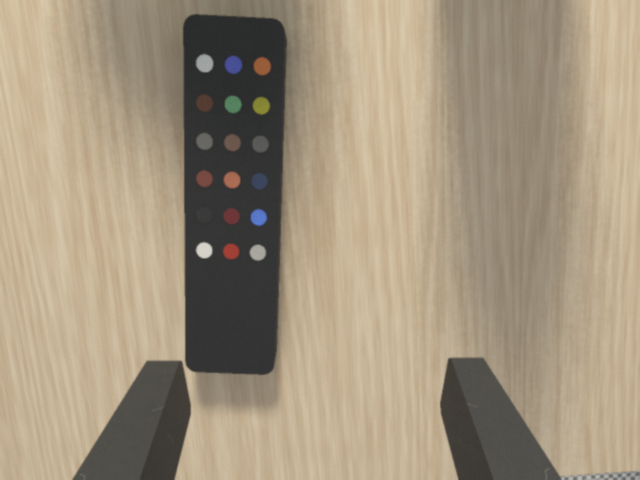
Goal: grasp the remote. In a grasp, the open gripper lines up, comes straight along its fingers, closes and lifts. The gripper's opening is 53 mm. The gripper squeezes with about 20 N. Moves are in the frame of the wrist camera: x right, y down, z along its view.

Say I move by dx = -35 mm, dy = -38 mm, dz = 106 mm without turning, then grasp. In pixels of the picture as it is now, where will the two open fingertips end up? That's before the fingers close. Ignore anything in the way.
(172, 219) and (297, 218)

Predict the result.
The fingers miss it, and close on air.

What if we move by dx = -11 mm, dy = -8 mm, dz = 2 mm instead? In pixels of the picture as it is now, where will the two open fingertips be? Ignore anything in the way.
(137, 340) and (390, 338)

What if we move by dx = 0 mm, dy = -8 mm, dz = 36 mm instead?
(222, 318) and (411, 317)
